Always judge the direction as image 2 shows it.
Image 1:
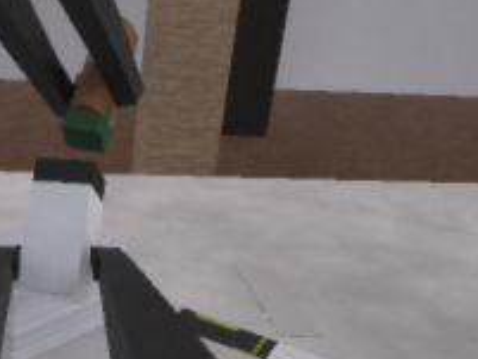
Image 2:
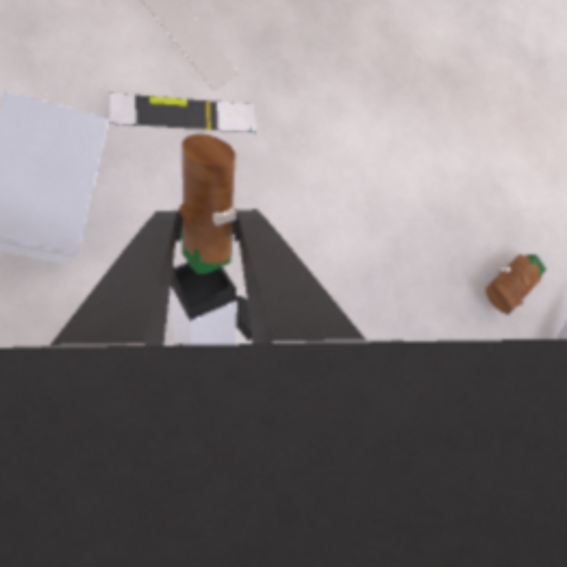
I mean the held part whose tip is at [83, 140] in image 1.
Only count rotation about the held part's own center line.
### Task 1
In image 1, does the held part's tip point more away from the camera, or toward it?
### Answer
Toward
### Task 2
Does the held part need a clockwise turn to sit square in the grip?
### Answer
Yes
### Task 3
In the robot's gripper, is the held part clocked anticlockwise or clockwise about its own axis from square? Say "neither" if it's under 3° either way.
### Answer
Anticlockwise
